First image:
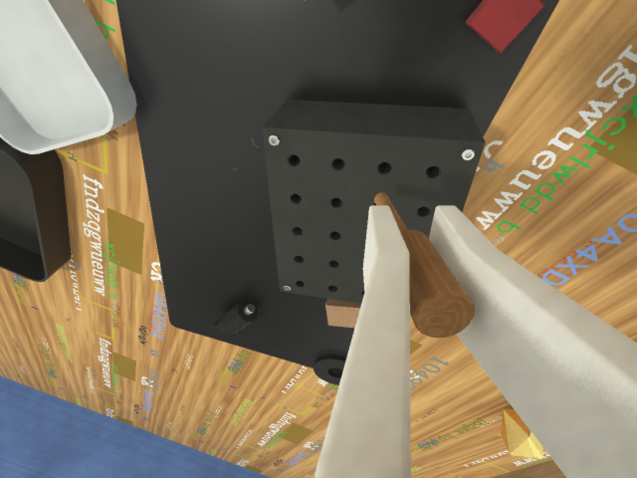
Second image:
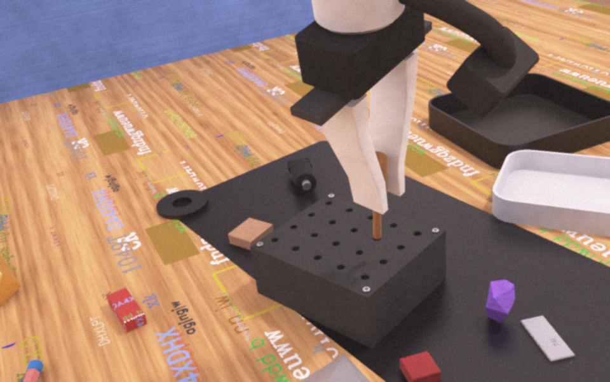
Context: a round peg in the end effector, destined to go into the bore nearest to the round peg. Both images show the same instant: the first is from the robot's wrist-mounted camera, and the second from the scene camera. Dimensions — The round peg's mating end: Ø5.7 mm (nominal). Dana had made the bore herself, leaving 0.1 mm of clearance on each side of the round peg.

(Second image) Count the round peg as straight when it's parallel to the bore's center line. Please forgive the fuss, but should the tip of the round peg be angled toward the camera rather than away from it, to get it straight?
Yes

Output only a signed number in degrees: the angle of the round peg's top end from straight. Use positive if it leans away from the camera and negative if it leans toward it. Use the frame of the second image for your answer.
-16.5

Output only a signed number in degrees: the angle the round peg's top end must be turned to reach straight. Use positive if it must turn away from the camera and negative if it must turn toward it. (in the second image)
16.5

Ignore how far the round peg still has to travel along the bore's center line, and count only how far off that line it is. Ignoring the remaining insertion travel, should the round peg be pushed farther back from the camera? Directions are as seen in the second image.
No.

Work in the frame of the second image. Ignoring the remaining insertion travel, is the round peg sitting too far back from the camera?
Yes.

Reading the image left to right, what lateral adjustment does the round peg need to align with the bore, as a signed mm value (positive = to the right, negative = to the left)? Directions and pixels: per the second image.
+3.3 mm

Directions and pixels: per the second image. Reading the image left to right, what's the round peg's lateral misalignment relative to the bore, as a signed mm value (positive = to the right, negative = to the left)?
-3.3 mm

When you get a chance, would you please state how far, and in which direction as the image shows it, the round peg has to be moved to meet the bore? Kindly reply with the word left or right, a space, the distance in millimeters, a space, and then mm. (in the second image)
right 3.3 mm

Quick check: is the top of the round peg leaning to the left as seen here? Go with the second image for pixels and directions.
No.

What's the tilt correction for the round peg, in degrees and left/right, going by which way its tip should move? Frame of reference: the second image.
2.1° right

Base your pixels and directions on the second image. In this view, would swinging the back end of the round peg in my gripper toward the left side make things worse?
No
